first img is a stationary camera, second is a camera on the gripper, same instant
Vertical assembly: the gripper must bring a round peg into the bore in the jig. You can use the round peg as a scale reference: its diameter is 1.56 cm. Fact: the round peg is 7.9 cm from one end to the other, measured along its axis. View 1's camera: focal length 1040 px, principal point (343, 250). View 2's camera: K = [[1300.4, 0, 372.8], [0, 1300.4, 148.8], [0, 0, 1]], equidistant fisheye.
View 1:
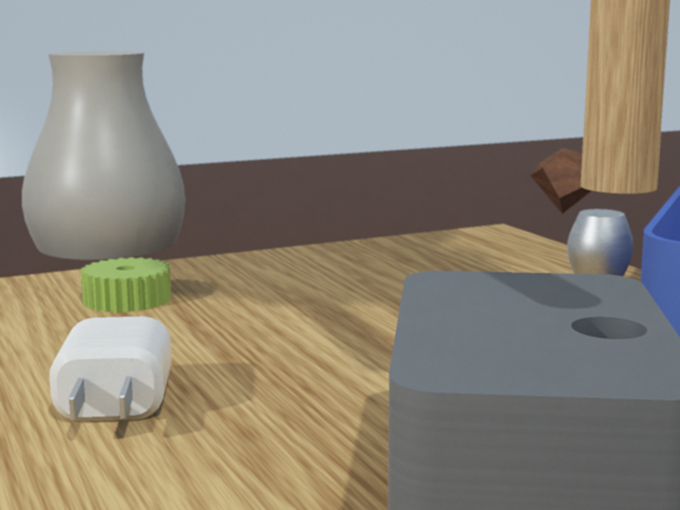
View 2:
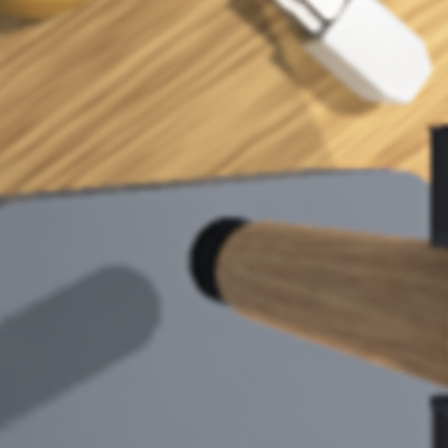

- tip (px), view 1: (618, 186)
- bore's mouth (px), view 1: (608, 327)
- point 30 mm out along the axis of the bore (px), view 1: (616, 189)
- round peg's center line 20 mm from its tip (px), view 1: (624, 91)
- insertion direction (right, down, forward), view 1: [0.00, 0.97, 0.23]
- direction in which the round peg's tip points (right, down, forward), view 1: [0.00, 0.97, 0.23]
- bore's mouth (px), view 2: (231, 260)
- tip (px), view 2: (265, 271)
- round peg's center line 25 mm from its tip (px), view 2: (324, 285)
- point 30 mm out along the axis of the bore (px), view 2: (288, 274)
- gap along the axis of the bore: 29.9 mm
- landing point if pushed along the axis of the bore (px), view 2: (211, 258)
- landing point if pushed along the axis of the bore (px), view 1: (610, 322)
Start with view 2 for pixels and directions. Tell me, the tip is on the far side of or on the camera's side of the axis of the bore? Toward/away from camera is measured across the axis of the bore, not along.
camera's side
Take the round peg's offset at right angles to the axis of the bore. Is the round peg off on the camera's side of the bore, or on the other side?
the camera's side
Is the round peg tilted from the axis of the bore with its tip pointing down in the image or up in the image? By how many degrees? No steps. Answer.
0°
